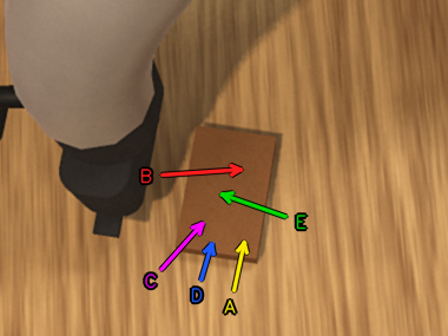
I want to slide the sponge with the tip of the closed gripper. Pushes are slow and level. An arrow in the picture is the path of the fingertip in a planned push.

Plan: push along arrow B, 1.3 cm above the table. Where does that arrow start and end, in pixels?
From (162, 175) to (240, 169)

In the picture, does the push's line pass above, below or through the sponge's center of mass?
Above it

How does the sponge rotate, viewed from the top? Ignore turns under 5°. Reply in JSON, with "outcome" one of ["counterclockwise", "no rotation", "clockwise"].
{"outcome": "clockwise"}
